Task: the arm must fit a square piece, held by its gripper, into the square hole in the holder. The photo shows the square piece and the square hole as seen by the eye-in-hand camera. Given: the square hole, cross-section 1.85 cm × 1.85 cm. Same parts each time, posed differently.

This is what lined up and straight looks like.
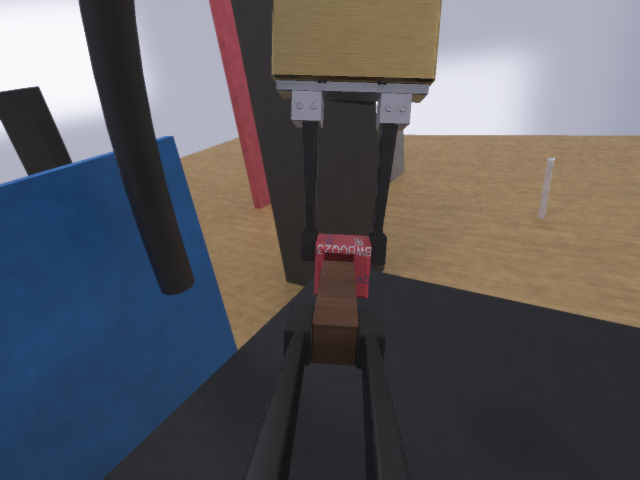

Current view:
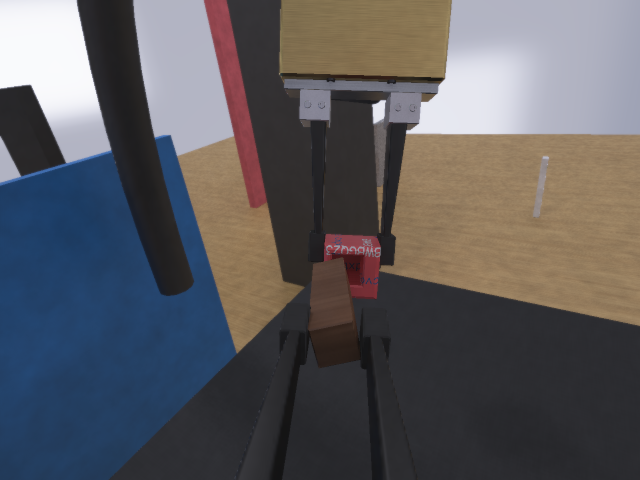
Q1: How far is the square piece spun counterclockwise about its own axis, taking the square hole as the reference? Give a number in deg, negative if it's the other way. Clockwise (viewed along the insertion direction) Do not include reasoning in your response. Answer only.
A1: 16
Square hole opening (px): [347, 270]
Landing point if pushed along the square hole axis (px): [331, 269]

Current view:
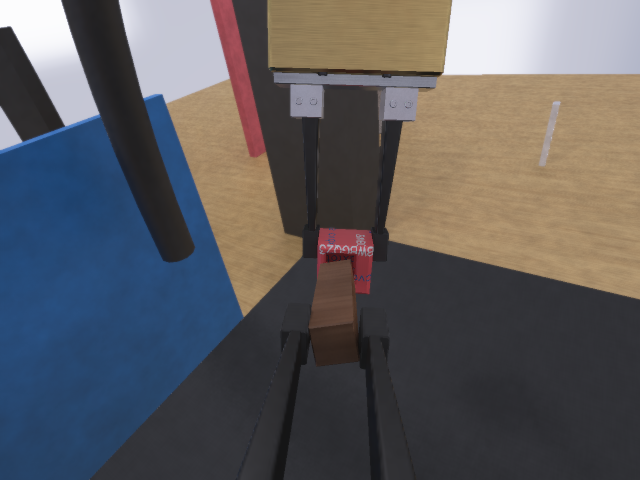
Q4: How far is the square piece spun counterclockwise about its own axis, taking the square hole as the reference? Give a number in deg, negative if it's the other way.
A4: 12
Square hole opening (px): [340, 268]
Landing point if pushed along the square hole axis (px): [338, 265]
